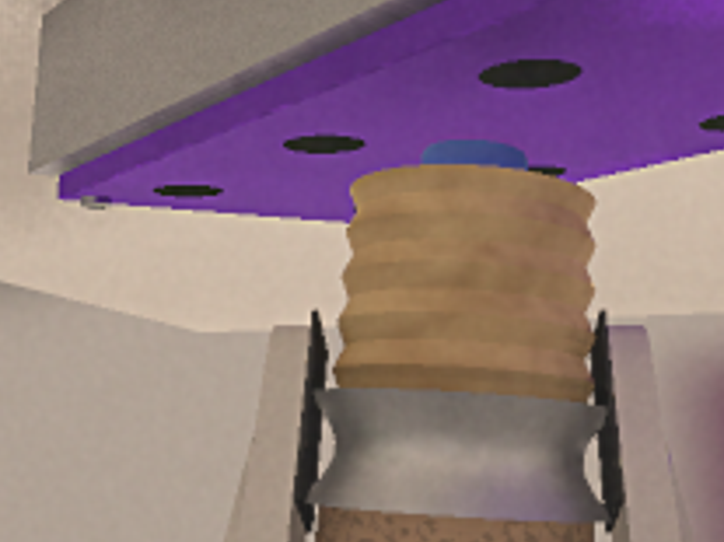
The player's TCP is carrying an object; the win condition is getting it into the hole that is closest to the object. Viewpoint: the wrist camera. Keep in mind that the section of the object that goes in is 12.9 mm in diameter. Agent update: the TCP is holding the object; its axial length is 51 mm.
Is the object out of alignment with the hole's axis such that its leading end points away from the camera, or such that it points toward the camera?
away

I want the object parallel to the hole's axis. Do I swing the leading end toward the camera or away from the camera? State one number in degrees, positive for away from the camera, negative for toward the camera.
-5

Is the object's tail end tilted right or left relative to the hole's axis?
left

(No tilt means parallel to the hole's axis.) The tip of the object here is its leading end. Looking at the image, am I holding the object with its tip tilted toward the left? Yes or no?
No

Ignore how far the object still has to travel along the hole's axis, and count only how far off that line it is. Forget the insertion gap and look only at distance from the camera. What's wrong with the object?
Too close to the camera.

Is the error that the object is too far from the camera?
No
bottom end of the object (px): [475, 154]
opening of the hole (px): [529, 74]
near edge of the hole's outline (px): [530, 59]
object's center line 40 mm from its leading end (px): [455, 520]
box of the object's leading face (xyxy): [424, 139, 525, 169]
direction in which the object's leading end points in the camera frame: [0.06, -0.92, 0.38]
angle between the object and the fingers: 18°
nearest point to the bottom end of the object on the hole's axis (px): [535, 157]
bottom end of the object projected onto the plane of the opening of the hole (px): [471, 70]
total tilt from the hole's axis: 7°
